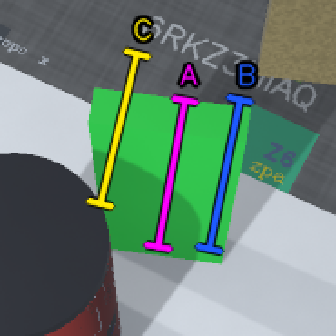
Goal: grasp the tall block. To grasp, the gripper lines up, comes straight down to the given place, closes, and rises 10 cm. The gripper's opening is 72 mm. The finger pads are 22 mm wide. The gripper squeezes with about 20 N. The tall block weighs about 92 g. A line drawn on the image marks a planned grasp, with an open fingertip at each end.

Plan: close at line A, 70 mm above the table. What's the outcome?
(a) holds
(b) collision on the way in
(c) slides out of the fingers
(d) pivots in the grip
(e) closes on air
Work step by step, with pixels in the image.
Open fingertips: (158, 246) and (184, 100)
Way in: clear.
The fingers overlap it by 36 mm from their tips.
Width at the pads: 15 mm
Once gripped, the pads press on it head-on.
Weight: about 92 g
Center of mass: (167, 188), 2 mm horizontally from the middle of where it's gripped
The pads can hold that.
Answer: a
